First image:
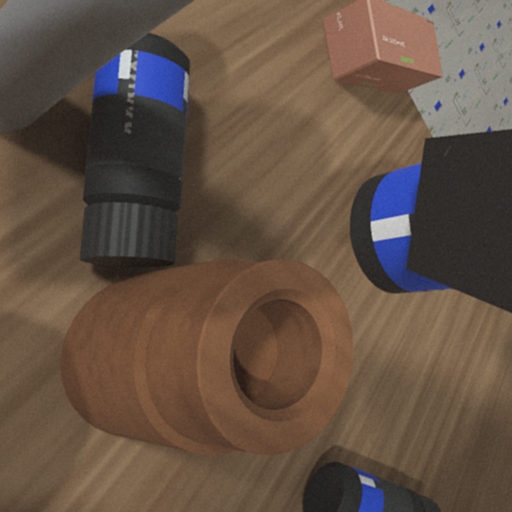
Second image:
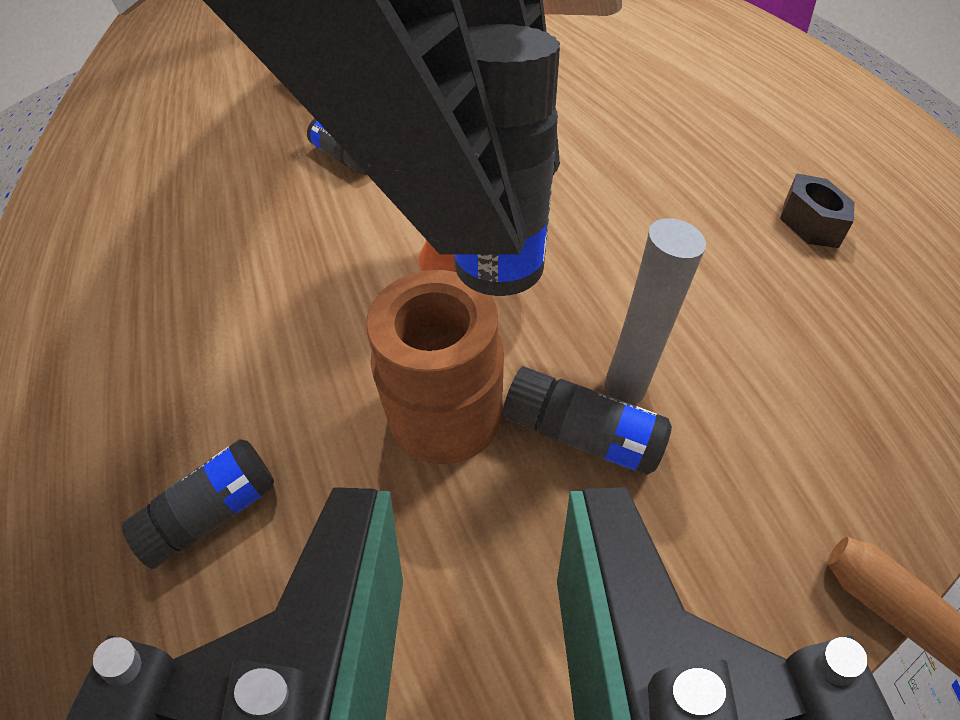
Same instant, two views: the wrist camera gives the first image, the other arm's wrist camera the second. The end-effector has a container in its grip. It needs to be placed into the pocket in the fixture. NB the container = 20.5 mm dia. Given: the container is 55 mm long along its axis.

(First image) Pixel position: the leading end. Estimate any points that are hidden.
(383, 235)

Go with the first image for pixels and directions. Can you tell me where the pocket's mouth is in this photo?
(287, 353)

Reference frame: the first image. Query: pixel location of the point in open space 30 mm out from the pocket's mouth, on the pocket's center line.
(407, 354)

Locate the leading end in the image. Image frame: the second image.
(499, 269)

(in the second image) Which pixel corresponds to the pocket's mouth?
(431, 315)

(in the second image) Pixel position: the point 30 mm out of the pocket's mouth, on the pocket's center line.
(420, 234)

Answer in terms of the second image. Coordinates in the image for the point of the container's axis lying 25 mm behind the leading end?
(500, 181)

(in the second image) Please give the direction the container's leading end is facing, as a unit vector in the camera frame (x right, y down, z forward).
[0.02, 0.58, 0.81]

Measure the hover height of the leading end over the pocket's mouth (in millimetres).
25.7 mm

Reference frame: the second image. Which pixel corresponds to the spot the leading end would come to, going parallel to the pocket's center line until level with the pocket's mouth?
(498, 337)

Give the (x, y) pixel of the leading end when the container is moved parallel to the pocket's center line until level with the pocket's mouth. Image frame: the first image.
(287, 252)

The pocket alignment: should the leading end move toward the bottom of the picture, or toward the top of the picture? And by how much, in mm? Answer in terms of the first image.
down, 20.1 mm

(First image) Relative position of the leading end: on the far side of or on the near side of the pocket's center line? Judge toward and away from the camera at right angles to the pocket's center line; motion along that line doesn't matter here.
far side

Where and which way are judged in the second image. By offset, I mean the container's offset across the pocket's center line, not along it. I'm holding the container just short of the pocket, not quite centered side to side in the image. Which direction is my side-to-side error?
Rightward.

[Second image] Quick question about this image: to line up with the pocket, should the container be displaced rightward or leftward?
It should be displaced leftward.
